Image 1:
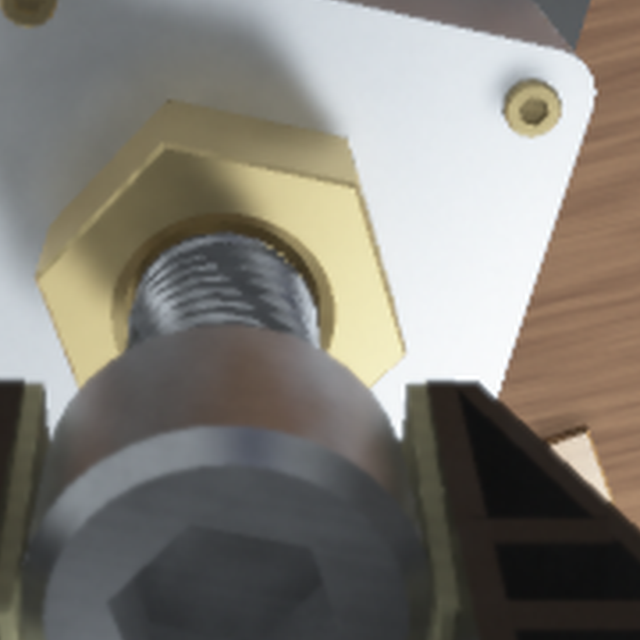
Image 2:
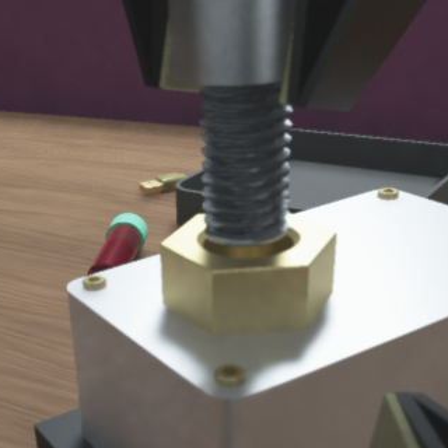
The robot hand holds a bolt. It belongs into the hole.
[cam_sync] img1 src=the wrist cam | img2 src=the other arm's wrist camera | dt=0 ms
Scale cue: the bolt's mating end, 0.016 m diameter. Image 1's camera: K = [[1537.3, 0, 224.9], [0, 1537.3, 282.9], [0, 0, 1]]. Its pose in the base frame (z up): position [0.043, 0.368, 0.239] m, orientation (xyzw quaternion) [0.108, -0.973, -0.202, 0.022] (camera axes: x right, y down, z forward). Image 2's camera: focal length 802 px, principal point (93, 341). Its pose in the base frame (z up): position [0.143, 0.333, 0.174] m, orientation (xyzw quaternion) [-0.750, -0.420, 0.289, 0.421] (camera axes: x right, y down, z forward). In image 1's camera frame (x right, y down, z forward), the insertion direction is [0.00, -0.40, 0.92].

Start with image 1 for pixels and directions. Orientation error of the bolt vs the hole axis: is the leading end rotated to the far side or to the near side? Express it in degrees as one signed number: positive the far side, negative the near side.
+1
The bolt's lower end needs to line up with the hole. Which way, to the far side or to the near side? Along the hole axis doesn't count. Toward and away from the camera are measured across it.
far side
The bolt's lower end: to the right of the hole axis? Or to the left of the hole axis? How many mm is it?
left, 0.1 mm
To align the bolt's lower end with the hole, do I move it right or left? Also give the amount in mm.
right, 0.1 mm
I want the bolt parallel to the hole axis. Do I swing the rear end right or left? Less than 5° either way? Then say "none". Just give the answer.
none
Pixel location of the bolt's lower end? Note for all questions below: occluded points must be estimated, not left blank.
(222, 315)
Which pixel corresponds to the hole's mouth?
(223, 318)
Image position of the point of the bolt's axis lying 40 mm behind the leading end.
(225, 578)
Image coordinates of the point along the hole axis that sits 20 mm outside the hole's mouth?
(222, 429)
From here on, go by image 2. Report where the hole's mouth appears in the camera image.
(247, 237)
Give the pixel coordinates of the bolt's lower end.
(245, 232)
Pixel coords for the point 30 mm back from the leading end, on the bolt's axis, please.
(245, 65)
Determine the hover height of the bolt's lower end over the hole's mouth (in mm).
1.4 mm
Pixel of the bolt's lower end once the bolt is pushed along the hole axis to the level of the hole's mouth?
(245, 239)
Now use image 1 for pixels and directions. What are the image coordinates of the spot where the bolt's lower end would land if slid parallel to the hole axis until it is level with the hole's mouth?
(222, 308)
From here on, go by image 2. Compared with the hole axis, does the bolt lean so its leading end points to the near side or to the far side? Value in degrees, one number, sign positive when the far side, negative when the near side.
0
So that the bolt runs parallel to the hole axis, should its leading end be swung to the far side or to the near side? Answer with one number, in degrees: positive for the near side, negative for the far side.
0
